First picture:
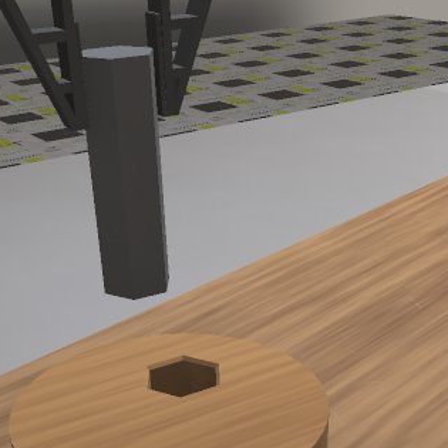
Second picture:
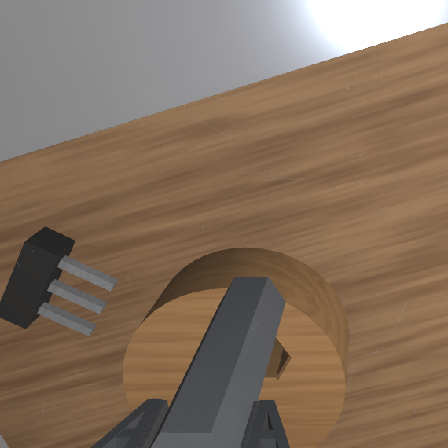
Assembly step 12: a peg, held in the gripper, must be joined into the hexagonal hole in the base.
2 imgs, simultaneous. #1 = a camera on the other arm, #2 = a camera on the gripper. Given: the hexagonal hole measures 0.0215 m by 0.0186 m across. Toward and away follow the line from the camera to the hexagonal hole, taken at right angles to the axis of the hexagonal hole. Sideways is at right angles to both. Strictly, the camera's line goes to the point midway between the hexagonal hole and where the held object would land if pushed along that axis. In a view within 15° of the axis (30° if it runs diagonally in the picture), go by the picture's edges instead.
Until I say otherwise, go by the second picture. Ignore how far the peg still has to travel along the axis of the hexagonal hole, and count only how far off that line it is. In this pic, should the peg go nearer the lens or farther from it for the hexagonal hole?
Farther
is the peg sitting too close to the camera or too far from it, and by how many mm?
too close to the camera, 31.7 mm
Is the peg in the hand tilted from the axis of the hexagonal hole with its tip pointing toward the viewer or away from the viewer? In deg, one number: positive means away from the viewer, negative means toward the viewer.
+0.1
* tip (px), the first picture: (137, 285)
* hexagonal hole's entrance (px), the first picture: (181, 375)
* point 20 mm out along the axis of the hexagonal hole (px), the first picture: (177, 308)
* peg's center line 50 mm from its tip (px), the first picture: (120, 107)
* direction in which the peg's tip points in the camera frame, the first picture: [0.02, 0.83, 0.55]
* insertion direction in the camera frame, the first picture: [0.02, 0.83, 0.55]
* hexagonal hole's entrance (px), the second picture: (258, 358)
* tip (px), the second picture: (253, 301)
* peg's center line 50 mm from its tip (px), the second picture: (207, 419)
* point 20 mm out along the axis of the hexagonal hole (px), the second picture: (246, 398)
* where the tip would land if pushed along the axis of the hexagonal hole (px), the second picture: (261, 279)
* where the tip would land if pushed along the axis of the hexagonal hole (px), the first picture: (141, 328)
